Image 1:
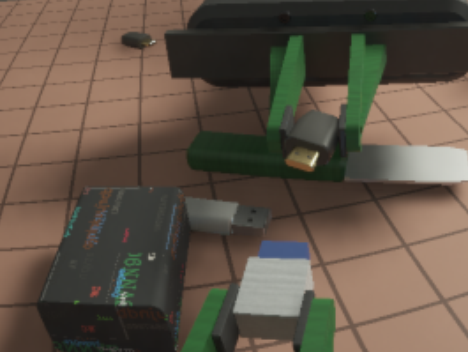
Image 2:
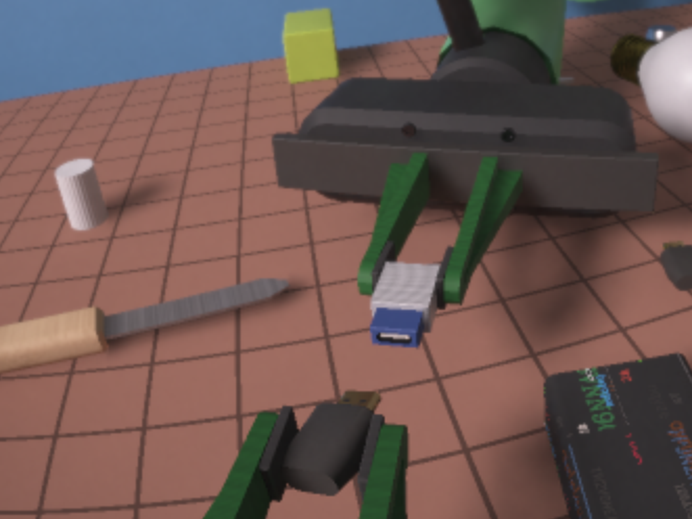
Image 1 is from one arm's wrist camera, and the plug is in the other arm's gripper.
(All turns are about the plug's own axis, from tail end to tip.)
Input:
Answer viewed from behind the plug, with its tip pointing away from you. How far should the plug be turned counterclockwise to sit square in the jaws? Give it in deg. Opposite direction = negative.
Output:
-13
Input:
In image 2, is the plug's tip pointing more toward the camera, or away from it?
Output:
Away
